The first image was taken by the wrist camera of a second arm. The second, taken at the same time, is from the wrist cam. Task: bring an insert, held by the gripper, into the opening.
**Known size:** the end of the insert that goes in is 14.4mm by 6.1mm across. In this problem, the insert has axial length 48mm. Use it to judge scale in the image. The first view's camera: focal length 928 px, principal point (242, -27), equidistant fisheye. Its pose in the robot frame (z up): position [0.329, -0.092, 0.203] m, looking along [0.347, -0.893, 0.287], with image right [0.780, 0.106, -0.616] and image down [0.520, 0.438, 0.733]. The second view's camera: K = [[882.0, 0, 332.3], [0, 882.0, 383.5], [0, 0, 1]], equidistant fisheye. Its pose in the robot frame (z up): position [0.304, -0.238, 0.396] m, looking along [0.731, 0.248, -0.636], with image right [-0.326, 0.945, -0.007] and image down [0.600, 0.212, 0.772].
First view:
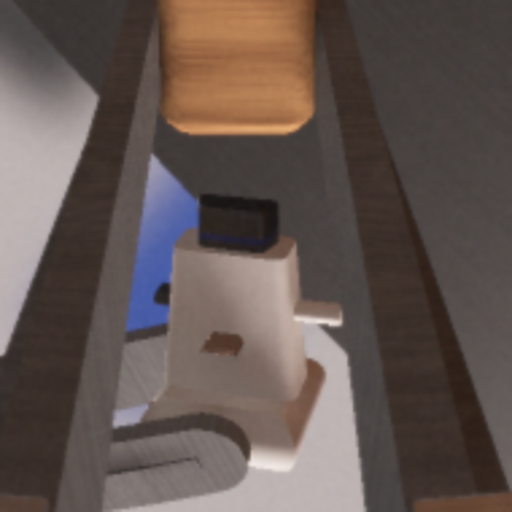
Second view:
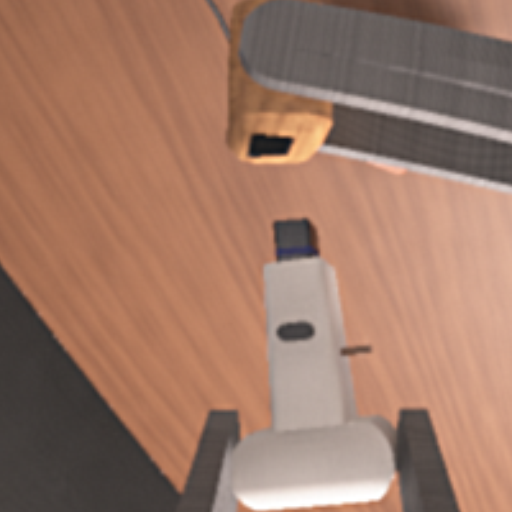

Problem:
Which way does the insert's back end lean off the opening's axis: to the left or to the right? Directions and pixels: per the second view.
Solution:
right
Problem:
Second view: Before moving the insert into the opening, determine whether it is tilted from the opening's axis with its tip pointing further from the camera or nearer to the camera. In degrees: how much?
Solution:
nearer, 1°
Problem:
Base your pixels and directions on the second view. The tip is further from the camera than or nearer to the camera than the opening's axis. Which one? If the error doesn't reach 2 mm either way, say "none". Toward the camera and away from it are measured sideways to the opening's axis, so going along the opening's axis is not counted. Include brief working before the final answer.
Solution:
The second view: tip at (296, 225), opening at (270, 146)
The first view: tip at (234, 202), opening at (233, 115)
Let g be the gap along the axis, d the offset away from the second view's camera, and s the offset to the right in the second view
s ≈ 4.6 mm
In the second view it looks 13.9 mm out along the axis: 0.96 g + 0.28 d = 13.9
In the first view it looks 0.2 mm across the axis (right is positive): 0.99 d - 0.11 s = 0.2
Solving: g = 14.3 mm, d = 0.7 mm
=> none
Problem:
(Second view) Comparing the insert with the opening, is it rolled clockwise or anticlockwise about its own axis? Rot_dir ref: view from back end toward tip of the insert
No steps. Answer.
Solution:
anticlockwise
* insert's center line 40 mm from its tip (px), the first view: (236, 398)
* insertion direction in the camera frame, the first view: [0.00, -0.97, -0.23]
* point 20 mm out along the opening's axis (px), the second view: (270, 256)
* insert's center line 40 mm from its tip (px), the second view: (320, 451)
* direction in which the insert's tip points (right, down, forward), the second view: [-0.11, -0.99, -0.01]
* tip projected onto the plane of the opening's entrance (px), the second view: (295, 147)
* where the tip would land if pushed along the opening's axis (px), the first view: (234, 125)
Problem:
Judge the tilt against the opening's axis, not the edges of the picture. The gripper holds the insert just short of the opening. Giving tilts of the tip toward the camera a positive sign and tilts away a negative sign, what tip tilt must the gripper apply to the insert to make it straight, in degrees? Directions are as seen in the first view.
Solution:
+6°
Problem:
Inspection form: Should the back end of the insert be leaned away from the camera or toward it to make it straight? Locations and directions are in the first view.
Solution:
The back end should be leaned 6° away from the camera.
